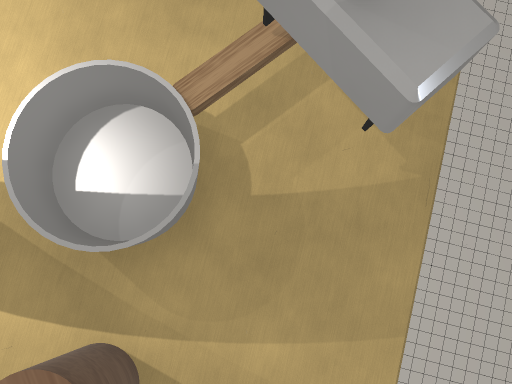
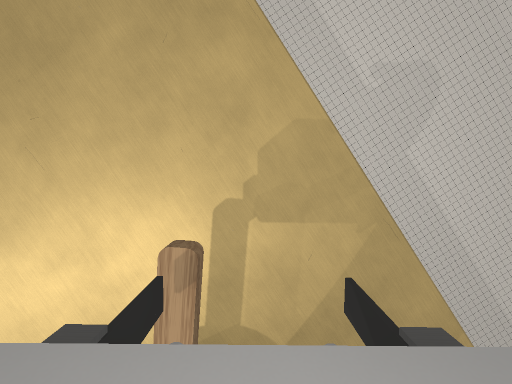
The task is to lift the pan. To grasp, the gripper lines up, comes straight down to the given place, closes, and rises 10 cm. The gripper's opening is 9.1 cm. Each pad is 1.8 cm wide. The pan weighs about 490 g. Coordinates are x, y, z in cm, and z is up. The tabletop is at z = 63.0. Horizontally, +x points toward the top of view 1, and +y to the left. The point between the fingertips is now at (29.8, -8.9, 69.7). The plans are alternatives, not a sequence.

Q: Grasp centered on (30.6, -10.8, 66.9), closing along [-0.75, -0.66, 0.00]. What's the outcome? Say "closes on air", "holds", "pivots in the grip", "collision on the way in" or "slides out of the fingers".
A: collision on the way in

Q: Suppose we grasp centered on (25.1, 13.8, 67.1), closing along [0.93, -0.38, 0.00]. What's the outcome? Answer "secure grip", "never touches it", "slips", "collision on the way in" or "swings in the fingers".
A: never touches it

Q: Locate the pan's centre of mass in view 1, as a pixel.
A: (123, 159)
